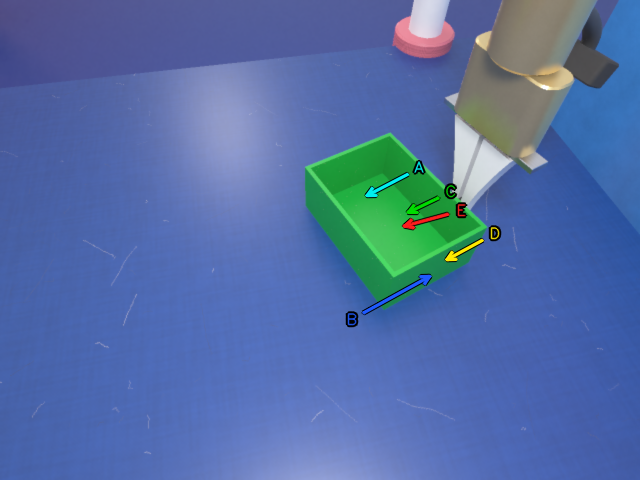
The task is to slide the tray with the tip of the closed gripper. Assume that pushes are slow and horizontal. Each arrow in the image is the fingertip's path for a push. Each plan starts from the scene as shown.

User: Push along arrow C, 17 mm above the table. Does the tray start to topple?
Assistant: No

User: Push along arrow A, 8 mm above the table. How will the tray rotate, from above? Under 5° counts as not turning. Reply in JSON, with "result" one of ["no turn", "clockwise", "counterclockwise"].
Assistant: {"result": "counterclockwise"}

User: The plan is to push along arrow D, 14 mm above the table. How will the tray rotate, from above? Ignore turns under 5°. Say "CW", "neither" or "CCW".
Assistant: CW
